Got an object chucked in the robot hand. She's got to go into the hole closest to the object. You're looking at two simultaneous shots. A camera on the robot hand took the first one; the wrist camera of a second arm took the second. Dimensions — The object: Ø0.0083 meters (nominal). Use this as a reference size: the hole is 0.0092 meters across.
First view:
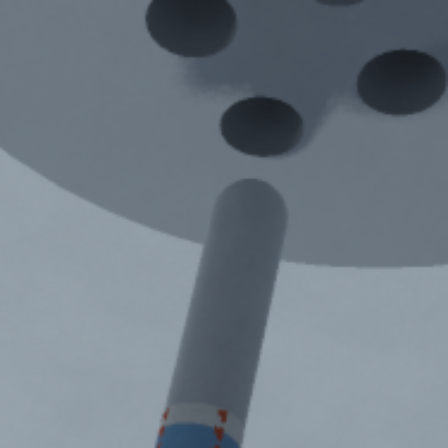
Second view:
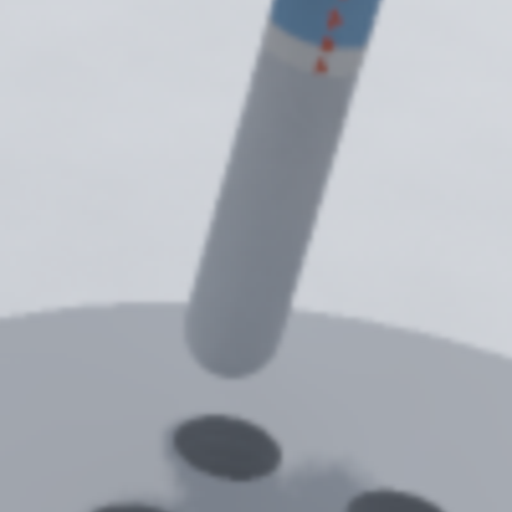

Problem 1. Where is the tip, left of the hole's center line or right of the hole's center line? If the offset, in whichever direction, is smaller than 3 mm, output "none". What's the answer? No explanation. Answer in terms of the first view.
none
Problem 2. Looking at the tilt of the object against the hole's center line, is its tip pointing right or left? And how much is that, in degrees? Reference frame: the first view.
right, 6 deg
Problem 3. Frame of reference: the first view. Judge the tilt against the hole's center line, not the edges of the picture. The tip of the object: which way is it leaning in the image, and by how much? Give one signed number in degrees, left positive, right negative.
-6°
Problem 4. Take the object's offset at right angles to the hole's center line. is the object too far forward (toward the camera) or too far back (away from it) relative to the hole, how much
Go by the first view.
too far back, 2.9 mm
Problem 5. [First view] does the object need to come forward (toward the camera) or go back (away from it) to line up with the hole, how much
forward, 2.9 mm
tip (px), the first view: (256, 188)
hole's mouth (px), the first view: (261, 127)
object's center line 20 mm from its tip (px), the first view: (221, 341)
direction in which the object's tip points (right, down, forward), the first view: [0.20, -0.90, 0.39]
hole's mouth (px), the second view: (227, 447)
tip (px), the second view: (220, 369)
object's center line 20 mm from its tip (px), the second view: (280, 160)
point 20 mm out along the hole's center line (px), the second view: (268, 244)
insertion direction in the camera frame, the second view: [-0.14, 0.90, 0.42]
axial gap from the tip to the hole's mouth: 0.0059 m
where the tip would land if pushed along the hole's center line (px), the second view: (209, 428)
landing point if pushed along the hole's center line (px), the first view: (260, 146)
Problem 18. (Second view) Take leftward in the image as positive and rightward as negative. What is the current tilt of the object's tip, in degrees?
4°
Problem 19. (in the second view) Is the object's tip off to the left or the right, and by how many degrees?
The left, 4°
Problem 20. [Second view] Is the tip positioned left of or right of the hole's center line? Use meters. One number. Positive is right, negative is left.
-0.0018
